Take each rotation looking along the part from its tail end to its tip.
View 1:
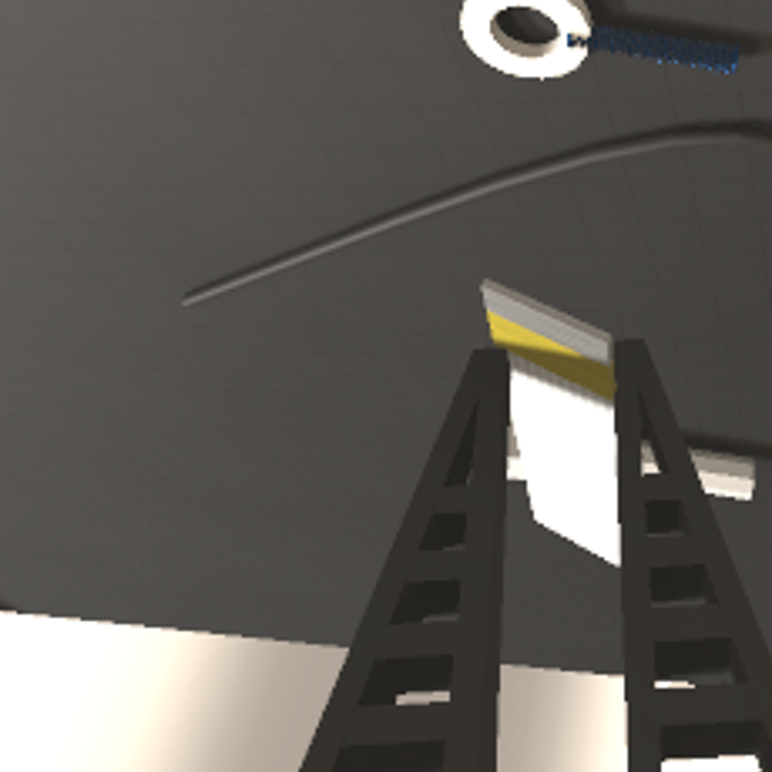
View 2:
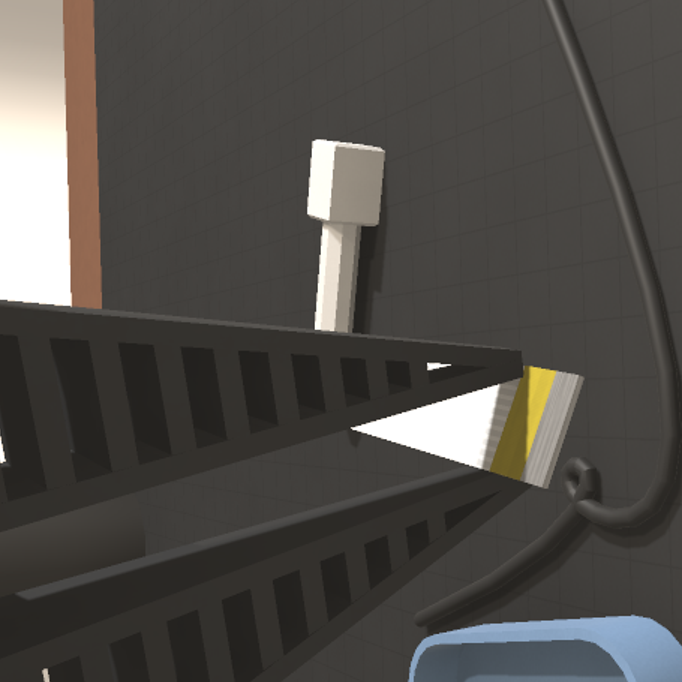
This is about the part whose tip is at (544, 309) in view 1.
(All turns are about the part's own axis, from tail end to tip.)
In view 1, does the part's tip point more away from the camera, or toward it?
toward
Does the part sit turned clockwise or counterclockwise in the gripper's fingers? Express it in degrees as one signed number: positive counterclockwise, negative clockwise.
31
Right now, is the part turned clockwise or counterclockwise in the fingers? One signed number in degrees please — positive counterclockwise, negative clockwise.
31
